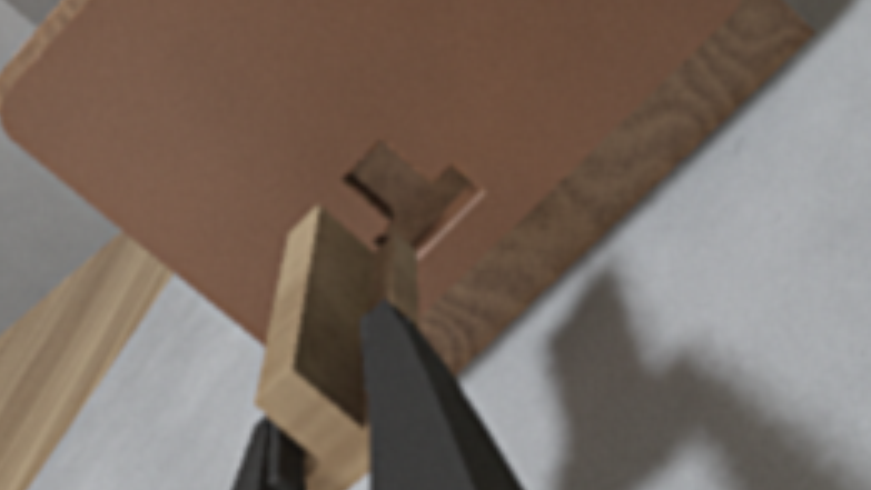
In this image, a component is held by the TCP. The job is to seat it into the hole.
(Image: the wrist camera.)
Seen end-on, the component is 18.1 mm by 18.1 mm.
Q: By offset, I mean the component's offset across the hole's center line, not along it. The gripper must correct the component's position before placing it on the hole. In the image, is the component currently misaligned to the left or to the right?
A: To the left

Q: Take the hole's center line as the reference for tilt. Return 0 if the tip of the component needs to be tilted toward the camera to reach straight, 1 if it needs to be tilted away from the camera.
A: 1

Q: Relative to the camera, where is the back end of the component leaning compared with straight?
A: Away from the camera

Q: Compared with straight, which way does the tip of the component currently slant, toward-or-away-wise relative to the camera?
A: Toward the camera

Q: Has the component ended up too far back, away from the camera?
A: Yes

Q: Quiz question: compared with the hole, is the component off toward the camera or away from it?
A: Away from it

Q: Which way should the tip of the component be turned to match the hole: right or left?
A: Left
